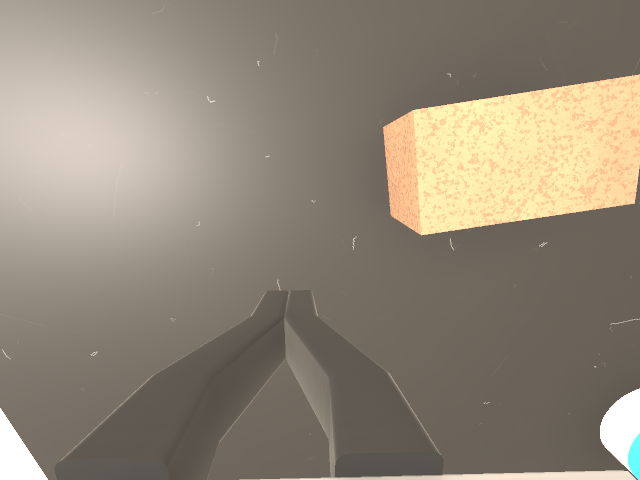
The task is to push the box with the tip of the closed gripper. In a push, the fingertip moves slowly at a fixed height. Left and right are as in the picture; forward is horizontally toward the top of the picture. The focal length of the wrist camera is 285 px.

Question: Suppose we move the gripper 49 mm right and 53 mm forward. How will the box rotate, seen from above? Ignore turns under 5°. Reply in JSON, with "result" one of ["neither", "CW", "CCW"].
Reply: {"result": "CW"}

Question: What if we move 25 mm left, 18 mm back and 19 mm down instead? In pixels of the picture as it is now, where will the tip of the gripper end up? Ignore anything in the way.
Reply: (239, 326)

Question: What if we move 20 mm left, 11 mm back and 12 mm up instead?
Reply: (230, 357)

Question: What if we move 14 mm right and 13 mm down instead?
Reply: (325, 295)
